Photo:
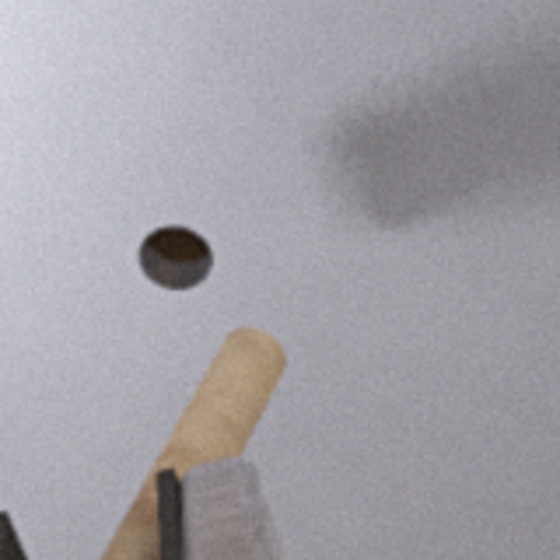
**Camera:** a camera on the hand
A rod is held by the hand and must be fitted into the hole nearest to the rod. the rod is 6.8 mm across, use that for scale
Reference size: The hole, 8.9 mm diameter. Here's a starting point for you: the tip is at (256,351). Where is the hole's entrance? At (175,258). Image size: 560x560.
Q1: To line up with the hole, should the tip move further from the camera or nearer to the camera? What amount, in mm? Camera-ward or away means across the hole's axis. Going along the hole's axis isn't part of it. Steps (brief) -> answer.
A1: Tip at (256,351), hole at (175,258)
Gap along the axis ≈ 22.9 mm
Pushed straight in, it lands at (267,239)
Its miss has a component of 32.9 px nearer to the camera
Scale that way ≈ 7.38 px/mm
Offset = 32.9 / 7.38 = 4.5 mm
Answer: Further, 4.5 mm
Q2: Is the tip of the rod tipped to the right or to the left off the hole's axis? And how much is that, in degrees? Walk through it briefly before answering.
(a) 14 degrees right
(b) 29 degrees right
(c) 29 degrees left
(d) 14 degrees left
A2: Tip at (256,351)
30 mm back along its center line: (149,550)
If it were straight, that would be at (236,549)
The difference has a component of 85.1 px to the left
At about 11.57 px/mm, that's 85.1 / 11.57 = 7.4 mm
Its tail end leans asin(7.4 / 30) = 14° that way, so its tip points to the right
Answer: a
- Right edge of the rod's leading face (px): (282,360)
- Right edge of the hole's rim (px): (213,264)
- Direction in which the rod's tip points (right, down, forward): [0.39, -0.51, 0.77]
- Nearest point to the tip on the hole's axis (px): (153,371)
